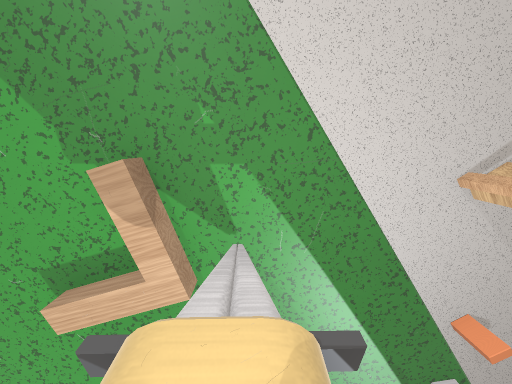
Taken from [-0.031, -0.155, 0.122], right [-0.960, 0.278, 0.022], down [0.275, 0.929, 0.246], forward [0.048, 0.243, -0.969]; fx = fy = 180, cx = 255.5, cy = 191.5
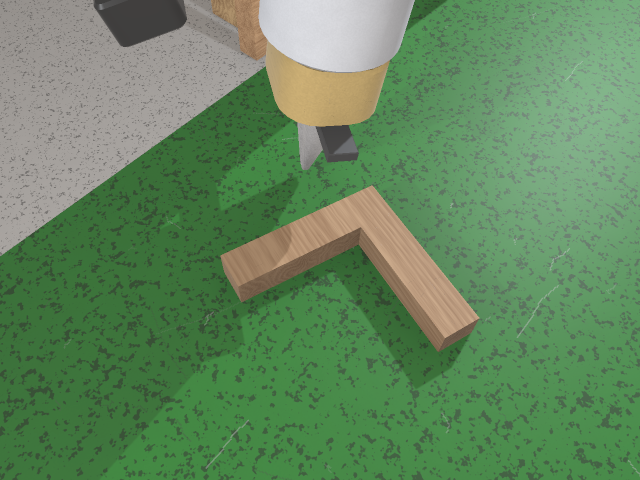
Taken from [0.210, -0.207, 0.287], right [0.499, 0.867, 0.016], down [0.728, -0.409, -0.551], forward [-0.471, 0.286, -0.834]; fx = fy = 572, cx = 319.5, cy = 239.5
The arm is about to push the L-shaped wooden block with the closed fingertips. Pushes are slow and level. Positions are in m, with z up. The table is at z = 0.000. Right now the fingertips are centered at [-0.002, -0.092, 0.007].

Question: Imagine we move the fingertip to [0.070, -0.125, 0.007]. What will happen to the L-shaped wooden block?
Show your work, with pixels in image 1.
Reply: The push goes from [237, 245] to [122, 232].
In image 1, it goes mostly left.
The center of mass is at [132, 264].
The push's line passes above the center of mass.
Pushing left, above the center of mass, turns it counterclockwise.
Answer: It slides, and turns counterclockwise by about 25° (seen from above).

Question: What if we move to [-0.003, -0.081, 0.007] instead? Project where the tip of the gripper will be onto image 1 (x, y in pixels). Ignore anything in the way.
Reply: [243, 258]

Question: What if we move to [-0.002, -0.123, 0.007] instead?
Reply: [223, 205]
